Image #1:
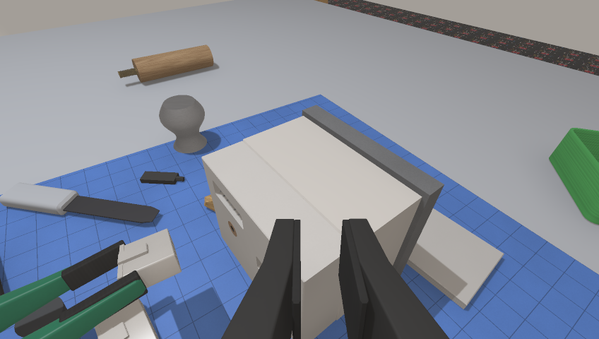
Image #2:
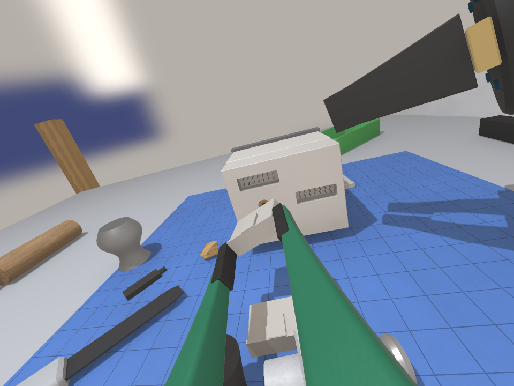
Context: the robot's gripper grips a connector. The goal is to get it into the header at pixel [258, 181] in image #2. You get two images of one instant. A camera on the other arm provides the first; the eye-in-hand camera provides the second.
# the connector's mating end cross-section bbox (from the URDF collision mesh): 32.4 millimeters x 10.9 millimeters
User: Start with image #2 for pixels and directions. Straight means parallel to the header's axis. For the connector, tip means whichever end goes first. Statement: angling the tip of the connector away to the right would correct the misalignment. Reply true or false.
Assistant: false
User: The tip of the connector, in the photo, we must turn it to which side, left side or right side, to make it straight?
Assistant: left
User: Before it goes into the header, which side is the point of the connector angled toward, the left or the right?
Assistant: It's angled toward the right.
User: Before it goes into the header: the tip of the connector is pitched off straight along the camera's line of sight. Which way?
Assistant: Toward the lens
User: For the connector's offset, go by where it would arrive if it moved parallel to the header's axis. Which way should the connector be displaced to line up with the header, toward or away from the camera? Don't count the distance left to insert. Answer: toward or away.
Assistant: toward
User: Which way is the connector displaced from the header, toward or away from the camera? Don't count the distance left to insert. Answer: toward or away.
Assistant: away
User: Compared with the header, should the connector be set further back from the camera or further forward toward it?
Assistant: Further forward
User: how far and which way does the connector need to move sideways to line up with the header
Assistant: 4 mm left
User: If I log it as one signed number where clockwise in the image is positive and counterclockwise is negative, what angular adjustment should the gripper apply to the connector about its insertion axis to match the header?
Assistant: 25°
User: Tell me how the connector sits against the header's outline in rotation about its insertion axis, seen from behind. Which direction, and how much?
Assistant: Counterclockwise, 25 degrees
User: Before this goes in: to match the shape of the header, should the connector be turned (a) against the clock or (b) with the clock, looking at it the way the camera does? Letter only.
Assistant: b
